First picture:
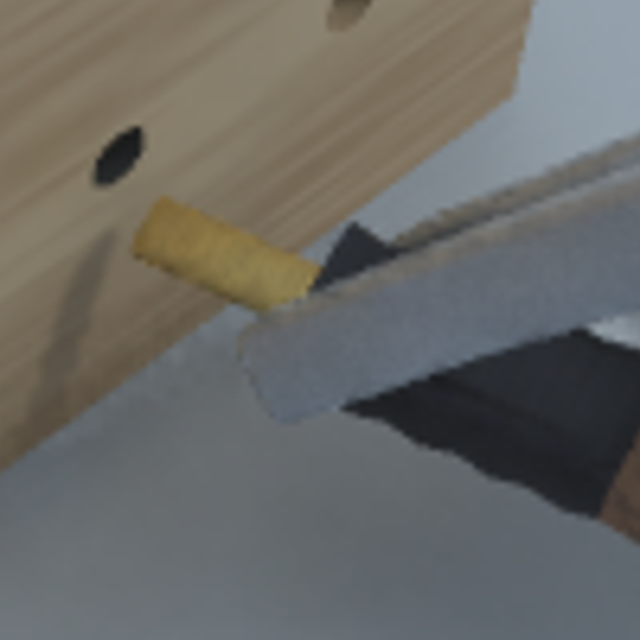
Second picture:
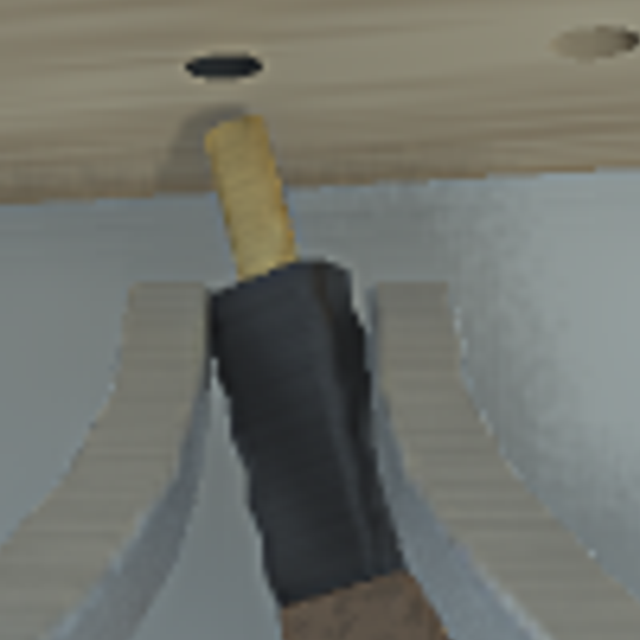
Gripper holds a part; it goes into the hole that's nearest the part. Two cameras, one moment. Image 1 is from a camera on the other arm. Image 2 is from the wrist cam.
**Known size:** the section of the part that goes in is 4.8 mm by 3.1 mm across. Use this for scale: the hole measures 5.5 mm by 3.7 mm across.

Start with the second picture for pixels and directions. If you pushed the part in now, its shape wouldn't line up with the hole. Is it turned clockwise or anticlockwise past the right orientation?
It's turned anticlockwise past it.
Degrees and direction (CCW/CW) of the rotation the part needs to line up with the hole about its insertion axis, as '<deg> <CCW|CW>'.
20 CW
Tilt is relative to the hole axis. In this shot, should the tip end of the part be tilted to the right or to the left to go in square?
It should be tilted to the right.
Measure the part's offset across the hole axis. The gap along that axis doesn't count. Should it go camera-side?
Yes.
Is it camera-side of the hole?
No.
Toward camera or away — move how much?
3.9 mm toward the camera.
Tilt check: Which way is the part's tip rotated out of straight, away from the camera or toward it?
The tip is rotated 4° toward the camera.
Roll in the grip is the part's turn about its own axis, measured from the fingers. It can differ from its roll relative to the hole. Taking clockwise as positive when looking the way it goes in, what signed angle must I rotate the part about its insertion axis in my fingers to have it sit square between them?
26°
